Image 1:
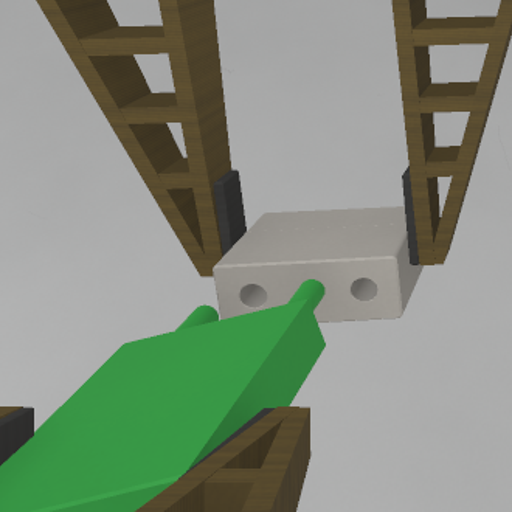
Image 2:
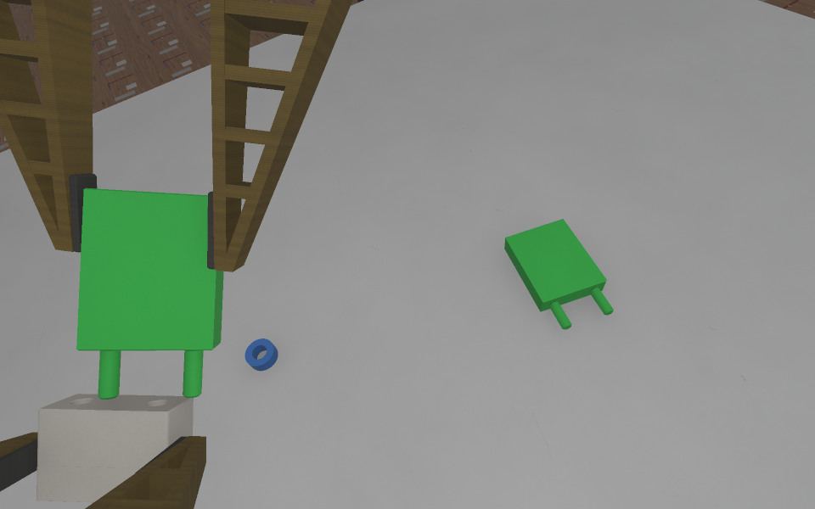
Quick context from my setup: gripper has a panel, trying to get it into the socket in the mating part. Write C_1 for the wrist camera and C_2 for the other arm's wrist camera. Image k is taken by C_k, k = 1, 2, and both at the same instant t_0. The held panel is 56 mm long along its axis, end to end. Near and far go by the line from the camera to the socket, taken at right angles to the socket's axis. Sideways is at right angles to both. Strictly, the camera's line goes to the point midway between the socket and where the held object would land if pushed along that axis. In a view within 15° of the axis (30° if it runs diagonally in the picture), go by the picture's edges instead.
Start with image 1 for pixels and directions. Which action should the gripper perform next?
Twist the panel 12° clockwise, as seen from its tail end. Shift the panel 6.6 mm right and 5.5 mm towards the camera. Then push it straight in.
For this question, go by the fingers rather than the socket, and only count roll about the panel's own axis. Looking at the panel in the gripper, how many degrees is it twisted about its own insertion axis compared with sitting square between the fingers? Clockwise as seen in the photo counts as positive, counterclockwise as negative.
-12°
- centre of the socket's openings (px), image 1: [308, 293]
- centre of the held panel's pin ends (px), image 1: [260, 301]
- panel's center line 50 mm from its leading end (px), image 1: [101, 499]
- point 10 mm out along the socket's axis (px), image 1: [289, 321]
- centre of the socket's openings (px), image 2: [119, 402]
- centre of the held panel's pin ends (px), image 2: [150, 396]
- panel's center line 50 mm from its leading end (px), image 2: [158, 217]
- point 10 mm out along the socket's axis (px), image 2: [120, 366]
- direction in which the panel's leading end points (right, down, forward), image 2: [-0.04, 1.00, -0.01]
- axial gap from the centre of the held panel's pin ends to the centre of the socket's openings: 1.6 mm
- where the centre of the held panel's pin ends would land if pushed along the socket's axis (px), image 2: [150, 402]
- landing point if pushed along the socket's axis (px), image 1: [263, 297]
